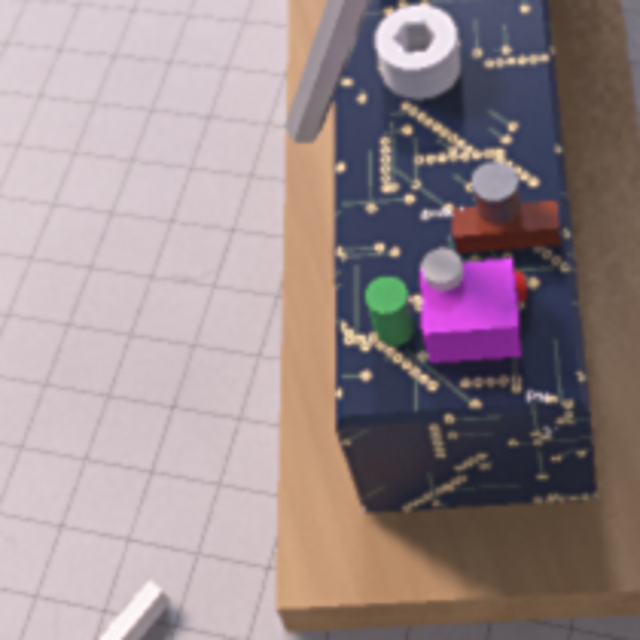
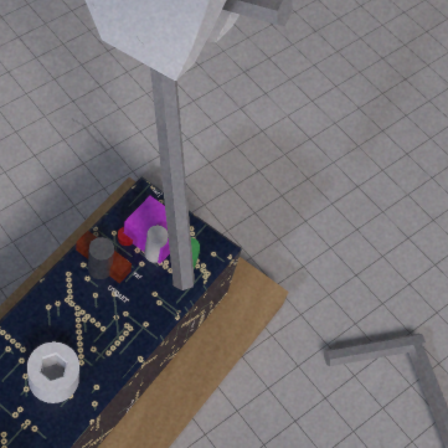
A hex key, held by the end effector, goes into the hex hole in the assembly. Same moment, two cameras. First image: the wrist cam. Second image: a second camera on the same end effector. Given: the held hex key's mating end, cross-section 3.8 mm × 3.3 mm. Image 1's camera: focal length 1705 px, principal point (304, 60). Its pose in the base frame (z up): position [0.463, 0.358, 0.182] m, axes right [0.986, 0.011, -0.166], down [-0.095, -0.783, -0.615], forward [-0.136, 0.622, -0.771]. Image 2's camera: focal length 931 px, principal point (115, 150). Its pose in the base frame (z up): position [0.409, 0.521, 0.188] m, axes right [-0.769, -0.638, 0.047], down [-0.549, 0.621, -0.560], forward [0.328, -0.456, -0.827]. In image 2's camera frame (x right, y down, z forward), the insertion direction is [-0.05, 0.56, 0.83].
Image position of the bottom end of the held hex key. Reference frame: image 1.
(302, 129)
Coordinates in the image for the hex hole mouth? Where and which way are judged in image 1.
(415, 36)
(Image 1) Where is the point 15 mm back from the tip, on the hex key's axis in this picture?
(329, 54)
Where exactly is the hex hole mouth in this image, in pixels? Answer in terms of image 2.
(53, 366)
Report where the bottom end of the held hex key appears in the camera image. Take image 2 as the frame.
(184, 283)
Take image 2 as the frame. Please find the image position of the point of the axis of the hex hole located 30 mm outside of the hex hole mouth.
(51, 290)
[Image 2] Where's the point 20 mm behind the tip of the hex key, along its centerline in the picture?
(175, 191)
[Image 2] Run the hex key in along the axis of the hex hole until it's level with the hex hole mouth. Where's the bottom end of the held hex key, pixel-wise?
(175, 316)
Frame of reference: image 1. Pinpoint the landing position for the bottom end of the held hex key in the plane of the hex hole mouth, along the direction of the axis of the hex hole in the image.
(323, 203)
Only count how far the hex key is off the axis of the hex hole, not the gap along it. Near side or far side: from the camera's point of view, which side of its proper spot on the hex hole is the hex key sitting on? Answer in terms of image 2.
Far side
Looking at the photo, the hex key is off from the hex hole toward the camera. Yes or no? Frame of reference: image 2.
No
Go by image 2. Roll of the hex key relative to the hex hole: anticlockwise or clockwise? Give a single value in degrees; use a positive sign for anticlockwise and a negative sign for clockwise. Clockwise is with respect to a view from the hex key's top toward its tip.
0
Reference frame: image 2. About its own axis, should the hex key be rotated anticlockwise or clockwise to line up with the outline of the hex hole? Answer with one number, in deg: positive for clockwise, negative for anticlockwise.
0
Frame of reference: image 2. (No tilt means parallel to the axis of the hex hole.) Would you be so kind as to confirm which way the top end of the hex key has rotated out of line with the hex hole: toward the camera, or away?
Away
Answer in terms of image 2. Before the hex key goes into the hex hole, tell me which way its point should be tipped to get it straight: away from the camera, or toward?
Away
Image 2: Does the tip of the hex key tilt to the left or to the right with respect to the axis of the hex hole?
right
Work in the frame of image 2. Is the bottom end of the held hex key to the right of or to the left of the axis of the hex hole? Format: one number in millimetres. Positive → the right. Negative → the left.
+20.2
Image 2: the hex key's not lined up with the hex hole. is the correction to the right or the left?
to the left
